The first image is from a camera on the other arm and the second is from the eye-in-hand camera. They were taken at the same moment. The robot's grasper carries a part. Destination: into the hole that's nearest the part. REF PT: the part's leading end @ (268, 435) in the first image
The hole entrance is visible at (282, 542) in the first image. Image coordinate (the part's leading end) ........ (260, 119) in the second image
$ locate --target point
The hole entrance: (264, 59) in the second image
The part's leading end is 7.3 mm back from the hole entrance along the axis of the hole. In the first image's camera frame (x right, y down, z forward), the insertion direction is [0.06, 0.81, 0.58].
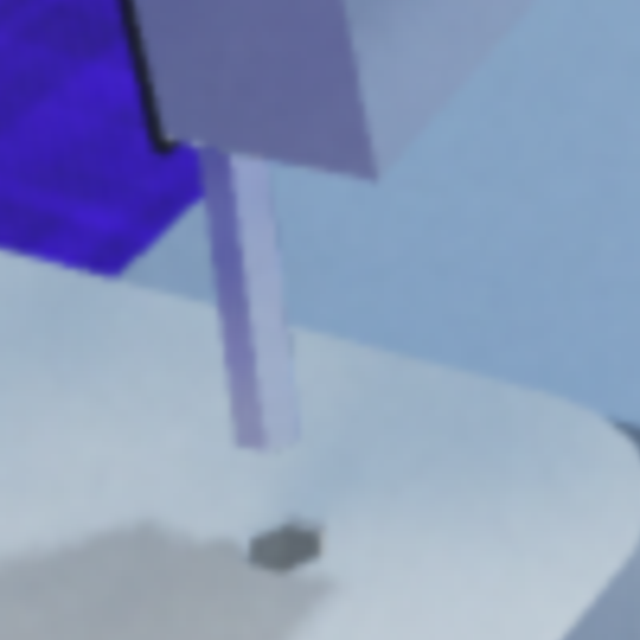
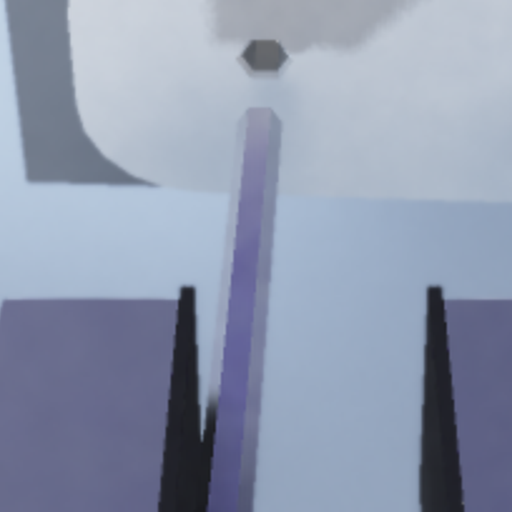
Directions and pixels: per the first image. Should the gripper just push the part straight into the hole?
Yes. It's lined up and straight, so push it straight in.
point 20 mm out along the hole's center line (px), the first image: (244, 242)
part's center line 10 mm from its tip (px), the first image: (249, 283)
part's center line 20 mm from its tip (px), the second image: (241, 319)
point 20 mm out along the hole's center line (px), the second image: (248, 238)
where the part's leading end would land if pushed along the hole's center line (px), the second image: (265, 59)
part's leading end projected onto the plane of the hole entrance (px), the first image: (281, 542)
